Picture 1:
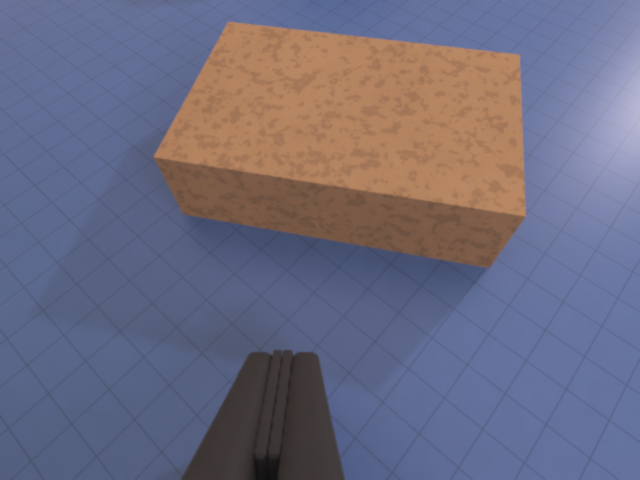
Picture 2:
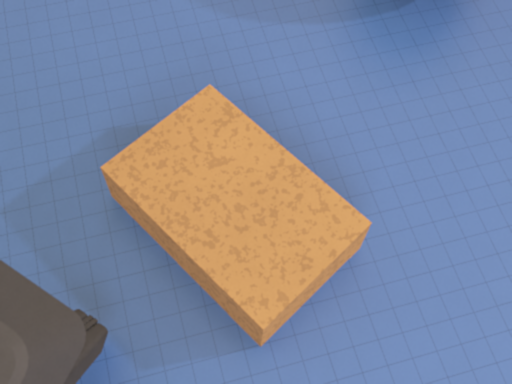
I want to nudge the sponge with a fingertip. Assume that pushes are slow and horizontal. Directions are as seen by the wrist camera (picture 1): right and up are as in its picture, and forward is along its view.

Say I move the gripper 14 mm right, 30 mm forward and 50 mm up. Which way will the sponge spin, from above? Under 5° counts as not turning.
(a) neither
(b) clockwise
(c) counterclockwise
a

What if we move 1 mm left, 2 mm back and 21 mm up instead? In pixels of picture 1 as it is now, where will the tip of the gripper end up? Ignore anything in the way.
(281, 280)

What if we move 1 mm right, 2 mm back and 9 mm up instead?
(289, 334)

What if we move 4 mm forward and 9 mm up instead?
(284, 329)
